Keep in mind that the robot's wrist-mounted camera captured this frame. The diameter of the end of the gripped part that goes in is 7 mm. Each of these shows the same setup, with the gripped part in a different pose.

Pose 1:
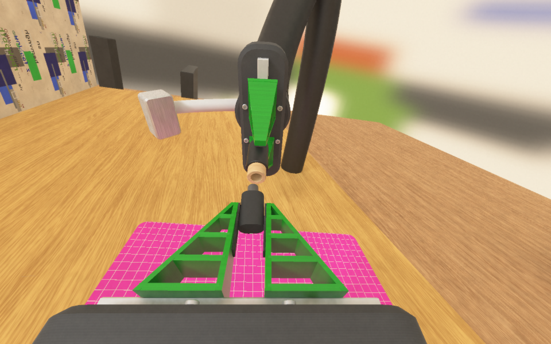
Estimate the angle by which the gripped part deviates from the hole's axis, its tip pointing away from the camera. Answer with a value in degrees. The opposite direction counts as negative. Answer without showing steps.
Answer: -1.3
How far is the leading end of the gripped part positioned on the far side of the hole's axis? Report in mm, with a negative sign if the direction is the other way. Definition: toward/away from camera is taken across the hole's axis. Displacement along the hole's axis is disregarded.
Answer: +3.8
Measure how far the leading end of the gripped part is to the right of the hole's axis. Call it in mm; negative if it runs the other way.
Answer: -1.7
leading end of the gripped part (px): (253, 187)
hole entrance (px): (256, 177)
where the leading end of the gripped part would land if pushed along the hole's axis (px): (253, 181)

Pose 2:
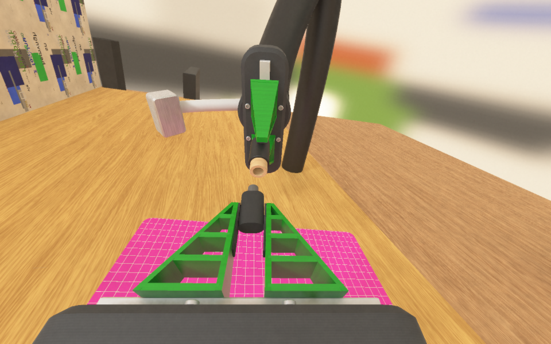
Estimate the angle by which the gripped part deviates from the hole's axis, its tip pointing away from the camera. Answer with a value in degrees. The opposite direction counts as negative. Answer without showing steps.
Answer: +1.3
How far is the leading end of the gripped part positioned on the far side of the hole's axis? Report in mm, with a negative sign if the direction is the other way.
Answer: +1.2
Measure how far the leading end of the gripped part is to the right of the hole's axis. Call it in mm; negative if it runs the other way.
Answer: -2.6
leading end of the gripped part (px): (253, 187)
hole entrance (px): (258, 171)
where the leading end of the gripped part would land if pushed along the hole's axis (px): (254, 172)

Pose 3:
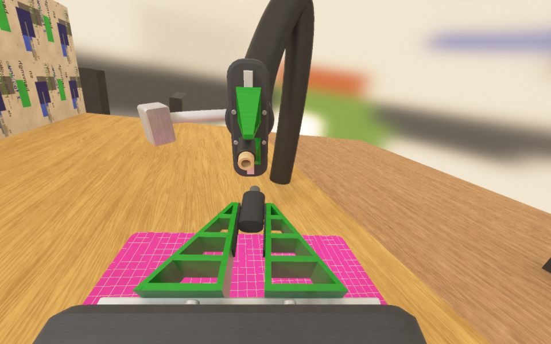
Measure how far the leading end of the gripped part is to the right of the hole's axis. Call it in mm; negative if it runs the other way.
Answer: +6.5
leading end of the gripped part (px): (254, 189)
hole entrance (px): (246, 164)
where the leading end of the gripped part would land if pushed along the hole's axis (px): (254, 163)
